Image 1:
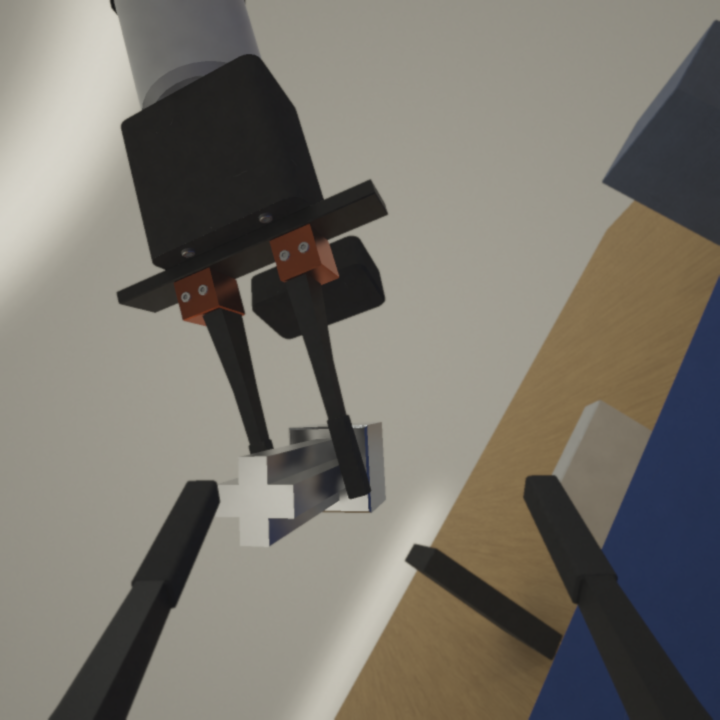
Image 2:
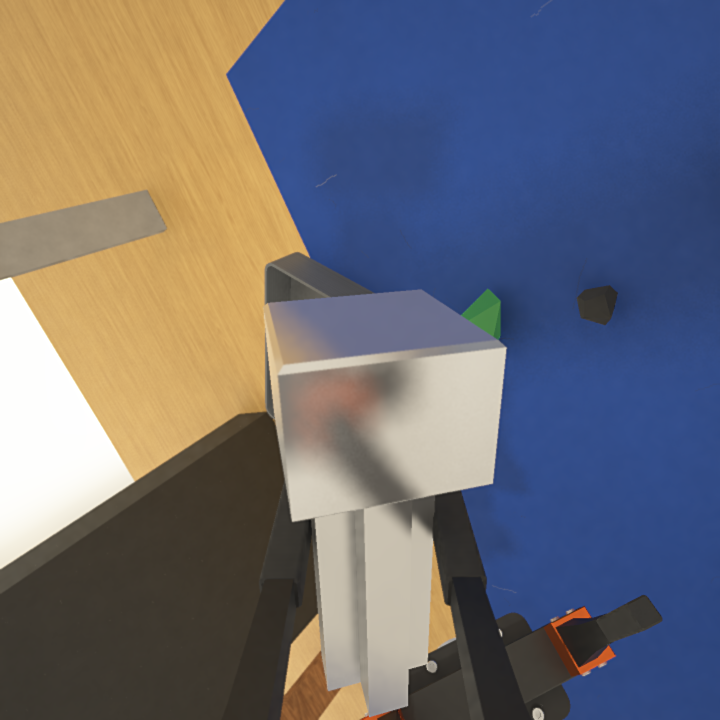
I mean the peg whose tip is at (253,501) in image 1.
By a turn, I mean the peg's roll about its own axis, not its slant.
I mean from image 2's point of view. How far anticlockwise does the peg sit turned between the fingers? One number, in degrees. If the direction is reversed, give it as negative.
15
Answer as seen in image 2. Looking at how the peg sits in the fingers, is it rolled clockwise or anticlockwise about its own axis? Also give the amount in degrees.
15° anticlockwise
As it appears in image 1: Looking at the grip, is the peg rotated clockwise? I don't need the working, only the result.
yes
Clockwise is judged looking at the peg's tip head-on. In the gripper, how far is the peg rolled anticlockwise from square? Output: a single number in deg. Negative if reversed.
-15
